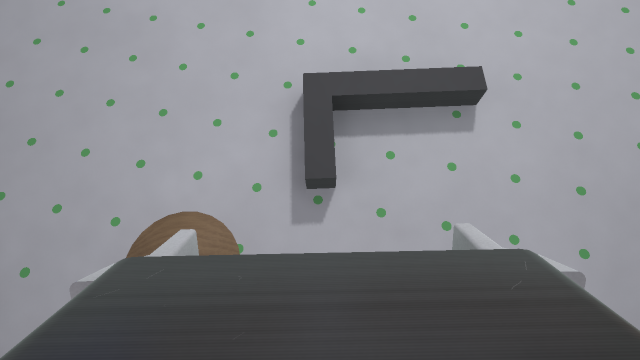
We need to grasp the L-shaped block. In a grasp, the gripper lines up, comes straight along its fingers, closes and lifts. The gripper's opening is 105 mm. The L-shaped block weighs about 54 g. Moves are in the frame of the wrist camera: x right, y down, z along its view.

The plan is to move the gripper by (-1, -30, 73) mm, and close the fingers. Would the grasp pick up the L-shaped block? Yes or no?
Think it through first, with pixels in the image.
Open fingertips: (238, 177) and (406, 173)
Their height above the table: 9 mm
Way in: clear.
The fingers overlap it by 11 mm from their tips.
Width at the pads: 18 mm
Once gripped, the pads press on it head-on.
Weight: about 54 g
Center of mass: (368, 105)
The pads can hold that.
Answer: Yes

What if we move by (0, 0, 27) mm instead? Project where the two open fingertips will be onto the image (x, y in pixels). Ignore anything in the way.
(217, 237) and (431, 232)

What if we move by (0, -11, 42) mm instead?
(225, 211) and (422, 207)

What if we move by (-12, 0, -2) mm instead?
(168, 249) and (425, 243)

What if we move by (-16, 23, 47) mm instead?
(199, 273) and (390, 269)
